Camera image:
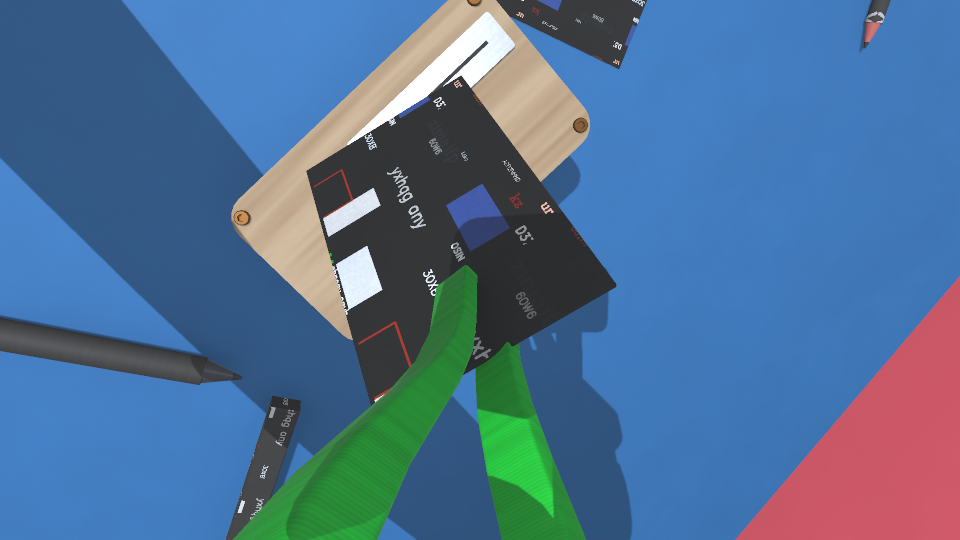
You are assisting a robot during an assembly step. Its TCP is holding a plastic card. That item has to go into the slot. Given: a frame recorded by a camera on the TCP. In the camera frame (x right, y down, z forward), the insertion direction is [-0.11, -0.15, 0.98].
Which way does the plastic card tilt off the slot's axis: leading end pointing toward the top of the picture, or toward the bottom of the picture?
Up
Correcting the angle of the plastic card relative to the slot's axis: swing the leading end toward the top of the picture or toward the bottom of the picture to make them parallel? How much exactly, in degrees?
Down, 37°
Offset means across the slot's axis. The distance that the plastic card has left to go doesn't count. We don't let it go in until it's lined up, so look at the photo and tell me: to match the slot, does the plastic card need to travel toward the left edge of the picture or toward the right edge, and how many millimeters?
Toward the right edge, 14.8 mm
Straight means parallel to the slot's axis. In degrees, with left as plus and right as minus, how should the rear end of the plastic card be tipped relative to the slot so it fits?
+17°
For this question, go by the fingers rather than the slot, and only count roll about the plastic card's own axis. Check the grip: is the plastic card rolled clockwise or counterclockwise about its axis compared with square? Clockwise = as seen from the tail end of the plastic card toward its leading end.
Clockwise
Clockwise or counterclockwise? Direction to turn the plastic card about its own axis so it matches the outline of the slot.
Counterclockwise
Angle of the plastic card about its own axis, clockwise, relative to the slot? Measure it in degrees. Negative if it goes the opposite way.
10
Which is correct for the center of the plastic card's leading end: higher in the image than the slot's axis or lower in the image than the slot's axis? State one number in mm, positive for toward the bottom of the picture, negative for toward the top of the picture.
14.3
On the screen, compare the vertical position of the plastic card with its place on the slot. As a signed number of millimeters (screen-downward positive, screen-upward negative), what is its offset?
+14.3 mm
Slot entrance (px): (431, 94)
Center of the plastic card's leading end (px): (383, 124)
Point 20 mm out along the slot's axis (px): (432, 83)
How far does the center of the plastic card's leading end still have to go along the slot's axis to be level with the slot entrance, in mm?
Hard to tell when looking along the axis: about 20 to 41 mm. A look from the side would settle it.
